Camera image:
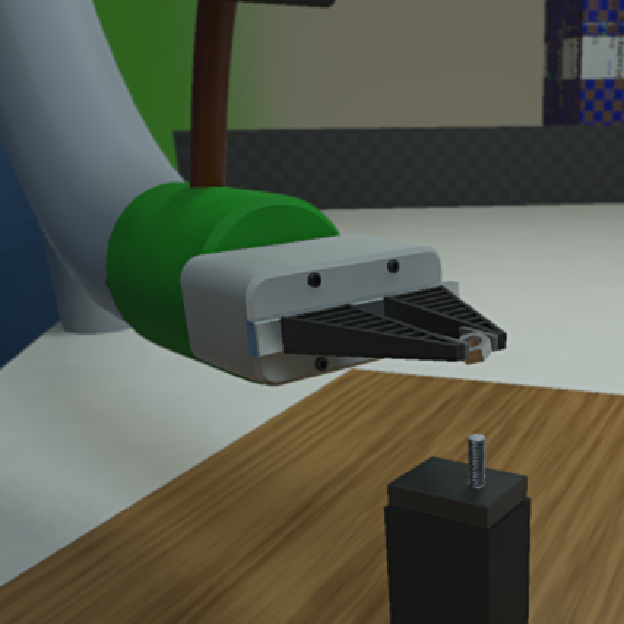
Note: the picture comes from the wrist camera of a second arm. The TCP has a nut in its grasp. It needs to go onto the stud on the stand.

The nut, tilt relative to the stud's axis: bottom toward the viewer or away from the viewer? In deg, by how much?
Away, 19 degrees
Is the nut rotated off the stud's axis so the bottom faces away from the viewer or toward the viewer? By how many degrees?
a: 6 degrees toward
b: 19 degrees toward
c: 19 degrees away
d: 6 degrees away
c
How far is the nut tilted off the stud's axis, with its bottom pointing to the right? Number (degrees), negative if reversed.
+11
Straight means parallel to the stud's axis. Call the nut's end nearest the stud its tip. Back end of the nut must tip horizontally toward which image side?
Right
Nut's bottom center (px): (475, 355)
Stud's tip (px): (476, 437)
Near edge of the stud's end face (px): (476, 440)
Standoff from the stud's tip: 27 mm
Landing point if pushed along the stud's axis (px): (475, 437)
